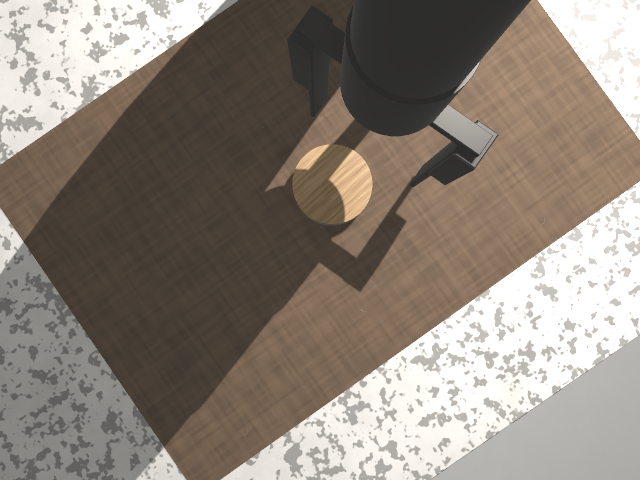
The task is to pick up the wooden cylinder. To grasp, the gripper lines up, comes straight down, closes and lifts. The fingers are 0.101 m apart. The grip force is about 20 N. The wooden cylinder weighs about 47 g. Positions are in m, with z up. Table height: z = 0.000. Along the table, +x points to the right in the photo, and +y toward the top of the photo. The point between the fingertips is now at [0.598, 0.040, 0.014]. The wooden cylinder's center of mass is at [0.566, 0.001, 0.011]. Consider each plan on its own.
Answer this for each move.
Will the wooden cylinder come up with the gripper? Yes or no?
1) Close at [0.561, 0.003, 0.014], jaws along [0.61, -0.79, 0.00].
Yes
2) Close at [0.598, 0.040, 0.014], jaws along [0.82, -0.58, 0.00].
No
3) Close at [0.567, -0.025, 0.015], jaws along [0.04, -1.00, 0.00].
No
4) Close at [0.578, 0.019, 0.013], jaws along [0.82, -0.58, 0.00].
Yes
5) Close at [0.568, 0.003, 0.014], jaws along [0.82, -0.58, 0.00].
Yes
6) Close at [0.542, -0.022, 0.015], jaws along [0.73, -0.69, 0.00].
No
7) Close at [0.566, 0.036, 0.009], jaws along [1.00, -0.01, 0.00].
No
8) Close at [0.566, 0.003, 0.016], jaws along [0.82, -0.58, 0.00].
Yes
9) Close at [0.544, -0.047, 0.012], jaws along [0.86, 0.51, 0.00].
No
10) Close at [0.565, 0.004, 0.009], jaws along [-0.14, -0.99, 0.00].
Yes
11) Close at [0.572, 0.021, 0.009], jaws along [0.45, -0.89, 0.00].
Yes
